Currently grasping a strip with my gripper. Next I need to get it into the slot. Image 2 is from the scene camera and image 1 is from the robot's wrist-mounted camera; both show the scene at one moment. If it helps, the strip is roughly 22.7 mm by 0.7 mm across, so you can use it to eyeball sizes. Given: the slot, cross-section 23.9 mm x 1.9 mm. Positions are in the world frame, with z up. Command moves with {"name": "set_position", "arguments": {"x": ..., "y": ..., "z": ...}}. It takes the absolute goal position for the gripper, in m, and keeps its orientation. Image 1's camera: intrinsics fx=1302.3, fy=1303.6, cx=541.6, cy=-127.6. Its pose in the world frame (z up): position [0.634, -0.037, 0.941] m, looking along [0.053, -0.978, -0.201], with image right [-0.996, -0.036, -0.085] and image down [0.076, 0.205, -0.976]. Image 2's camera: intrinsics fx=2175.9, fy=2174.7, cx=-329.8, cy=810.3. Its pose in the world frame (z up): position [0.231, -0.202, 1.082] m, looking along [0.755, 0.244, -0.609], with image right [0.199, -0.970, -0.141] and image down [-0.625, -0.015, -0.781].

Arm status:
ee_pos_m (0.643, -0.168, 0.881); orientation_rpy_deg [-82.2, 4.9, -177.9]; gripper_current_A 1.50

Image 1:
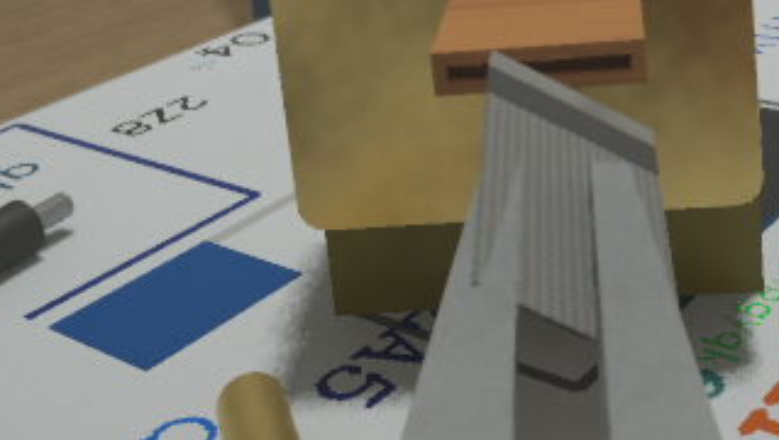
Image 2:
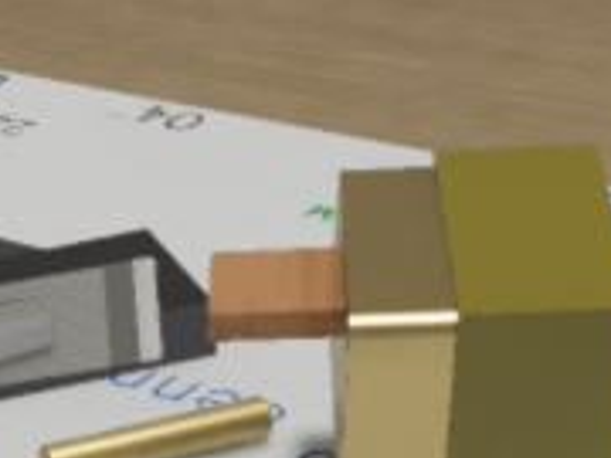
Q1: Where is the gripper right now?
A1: (0.643, -0.168, 0.881)
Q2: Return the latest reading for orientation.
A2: [-82.2, 4.9, -177.9]
